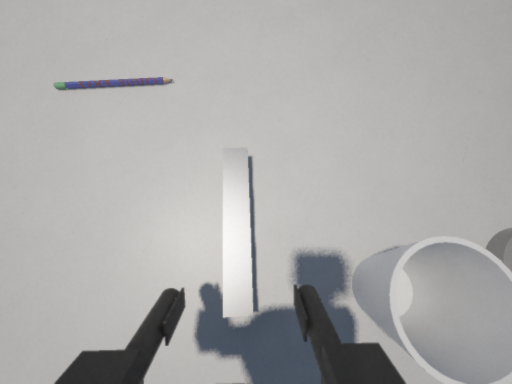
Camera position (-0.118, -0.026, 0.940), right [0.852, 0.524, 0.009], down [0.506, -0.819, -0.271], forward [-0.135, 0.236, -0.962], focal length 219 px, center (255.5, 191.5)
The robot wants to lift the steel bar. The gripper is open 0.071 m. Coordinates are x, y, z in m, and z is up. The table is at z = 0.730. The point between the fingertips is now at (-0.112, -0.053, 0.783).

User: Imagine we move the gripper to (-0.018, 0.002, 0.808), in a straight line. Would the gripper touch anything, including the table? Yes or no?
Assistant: Yes

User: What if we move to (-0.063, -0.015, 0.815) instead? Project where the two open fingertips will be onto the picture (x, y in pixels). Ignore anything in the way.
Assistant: (285, 292) and (419, 289)

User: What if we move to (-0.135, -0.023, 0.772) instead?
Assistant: (189, 239) and (283, 237)

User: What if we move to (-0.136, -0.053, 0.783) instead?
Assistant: (156, 276) and (262, 273)

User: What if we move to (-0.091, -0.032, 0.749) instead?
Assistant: (234, 279) and (321, 277)

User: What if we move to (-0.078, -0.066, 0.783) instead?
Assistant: (216, 347) and (330, 343)

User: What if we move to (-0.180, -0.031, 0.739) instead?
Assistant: (154, 222) and (232, 221)
